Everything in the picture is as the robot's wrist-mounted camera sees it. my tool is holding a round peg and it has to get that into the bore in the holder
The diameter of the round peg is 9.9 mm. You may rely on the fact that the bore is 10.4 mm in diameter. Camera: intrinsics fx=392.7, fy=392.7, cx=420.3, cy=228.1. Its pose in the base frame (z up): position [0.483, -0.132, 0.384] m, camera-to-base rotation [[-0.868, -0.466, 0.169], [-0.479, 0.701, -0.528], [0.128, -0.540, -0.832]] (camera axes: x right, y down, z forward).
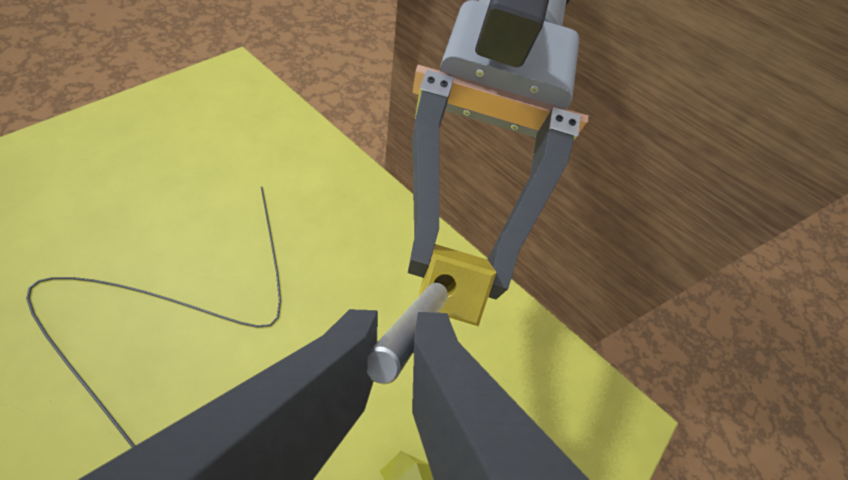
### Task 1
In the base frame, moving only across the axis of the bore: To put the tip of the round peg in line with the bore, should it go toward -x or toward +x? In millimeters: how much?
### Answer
-x, 3.0 mm
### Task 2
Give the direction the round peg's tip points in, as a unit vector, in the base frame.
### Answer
[0.00, -0.69, -0.72]
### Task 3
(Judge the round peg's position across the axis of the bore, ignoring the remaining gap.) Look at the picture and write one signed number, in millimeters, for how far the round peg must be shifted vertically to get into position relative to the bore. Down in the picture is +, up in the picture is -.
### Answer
-0.9 mm
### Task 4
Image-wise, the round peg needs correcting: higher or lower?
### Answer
Higher
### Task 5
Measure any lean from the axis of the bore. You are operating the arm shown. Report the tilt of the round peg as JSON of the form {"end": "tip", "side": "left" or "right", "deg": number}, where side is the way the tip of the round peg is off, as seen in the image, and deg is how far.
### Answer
{"end": "tip", "side": "right", "deg": 12}
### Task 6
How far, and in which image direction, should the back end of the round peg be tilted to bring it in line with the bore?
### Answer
12° to the right
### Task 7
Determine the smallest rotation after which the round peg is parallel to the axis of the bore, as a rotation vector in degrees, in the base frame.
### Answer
[5, -8, 7]
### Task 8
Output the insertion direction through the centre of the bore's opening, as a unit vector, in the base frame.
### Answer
[0.19, -0.62, -0.77]
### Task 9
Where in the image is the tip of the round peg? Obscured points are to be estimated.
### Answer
[436, 293]
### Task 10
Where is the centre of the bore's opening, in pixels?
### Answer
[445, 285]
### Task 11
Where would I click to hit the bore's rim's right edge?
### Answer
[456, 285]
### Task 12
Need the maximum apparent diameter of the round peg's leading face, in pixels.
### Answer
20 px
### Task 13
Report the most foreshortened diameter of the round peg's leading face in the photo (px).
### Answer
19 px
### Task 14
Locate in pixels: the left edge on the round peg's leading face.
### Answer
[427, 293]
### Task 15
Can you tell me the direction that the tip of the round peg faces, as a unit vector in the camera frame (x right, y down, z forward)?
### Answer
[0.24, -0.10, 0.97]
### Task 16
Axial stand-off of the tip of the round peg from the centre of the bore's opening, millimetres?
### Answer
Hard to tell from nearly end-on: roughly 0 to 14 mm. A look from the side would help.
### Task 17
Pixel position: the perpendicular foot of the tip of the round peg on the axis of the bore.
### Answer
[445, 292]
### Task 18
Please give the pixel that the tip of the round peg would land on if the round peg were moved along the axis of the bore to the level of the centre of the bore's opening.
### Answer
[436, 287]
